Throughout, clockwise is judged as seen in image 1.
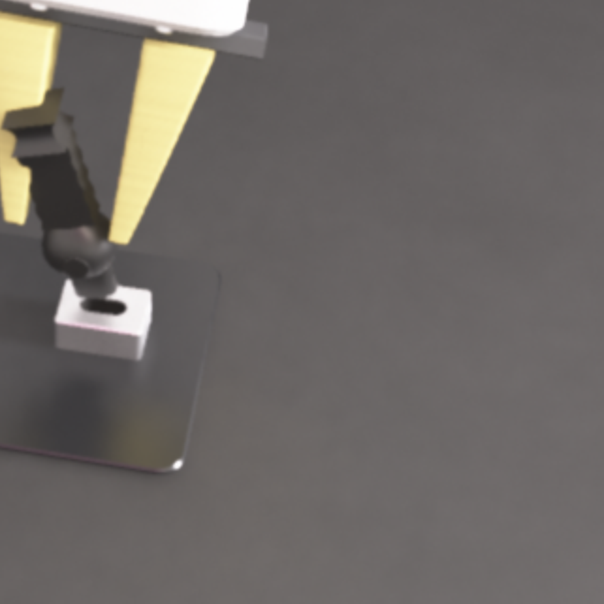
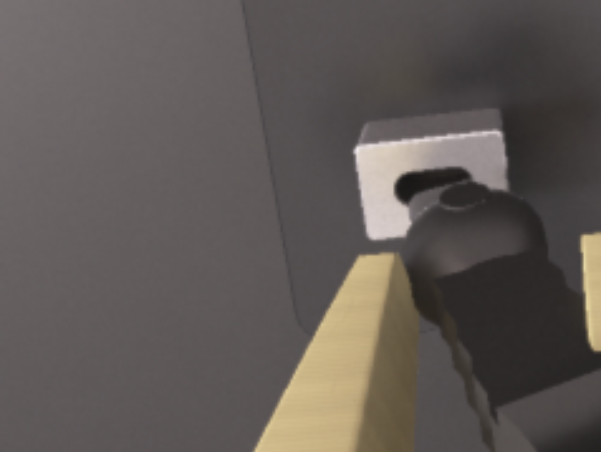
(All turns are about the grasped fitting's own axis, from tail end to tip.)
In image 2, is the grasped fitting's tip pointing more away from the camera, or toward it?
away
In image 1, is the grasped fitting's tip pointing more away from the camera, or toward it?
away
